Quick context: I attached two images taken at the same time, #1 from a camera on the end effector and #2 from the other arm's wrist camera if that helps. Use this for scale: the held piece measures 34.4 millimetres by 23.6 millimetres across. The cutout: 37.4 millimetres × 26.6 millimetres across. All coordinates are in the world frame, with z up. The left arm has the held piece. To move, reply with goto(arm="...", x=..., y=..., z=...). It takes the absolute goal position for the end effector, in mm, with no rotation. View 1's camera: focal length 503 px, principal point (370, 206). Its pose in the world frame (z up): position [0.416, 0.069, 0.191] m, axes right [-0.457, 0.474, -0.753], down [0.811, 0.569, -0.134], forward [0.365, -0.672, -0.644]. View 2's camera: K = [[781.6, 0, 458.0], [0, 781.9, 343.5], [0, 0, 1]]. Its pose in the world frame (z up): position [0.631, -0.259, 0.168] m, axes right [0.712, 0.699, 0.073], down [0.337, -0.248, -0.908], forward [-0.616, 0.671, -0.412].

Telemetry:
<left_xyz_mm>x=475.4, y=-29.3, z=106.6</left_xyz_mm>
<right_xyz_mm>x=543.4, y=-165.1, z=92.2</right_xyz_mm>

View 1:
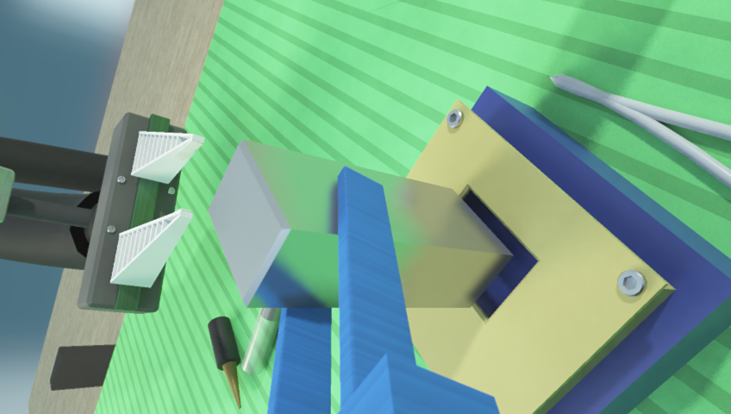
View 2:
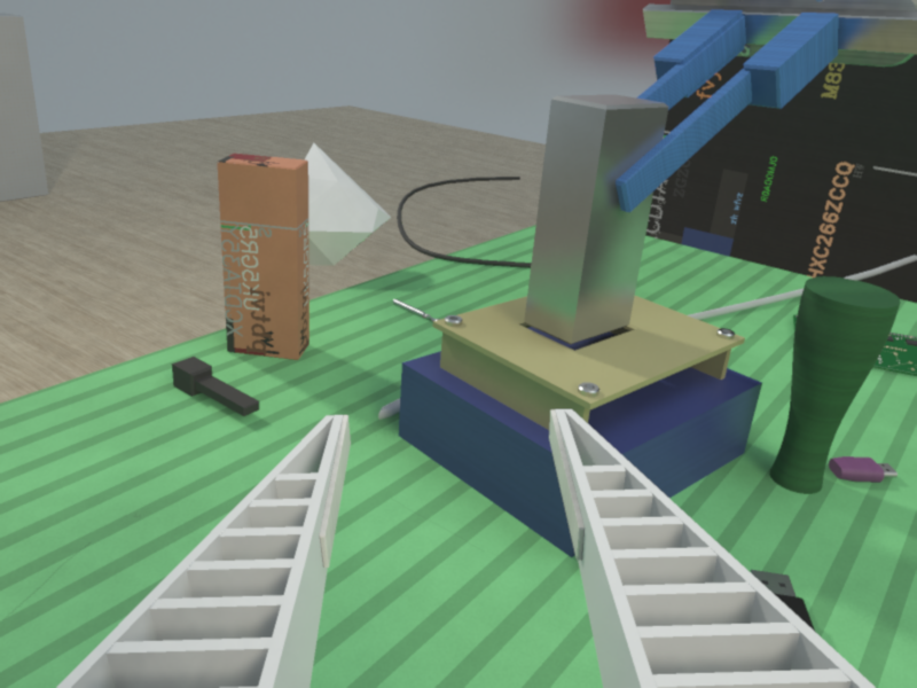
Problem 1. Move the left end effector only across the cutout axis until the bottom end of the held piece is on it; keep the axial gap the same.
goto(arm="left", x=473.9, y=-25.0, z=106.6)
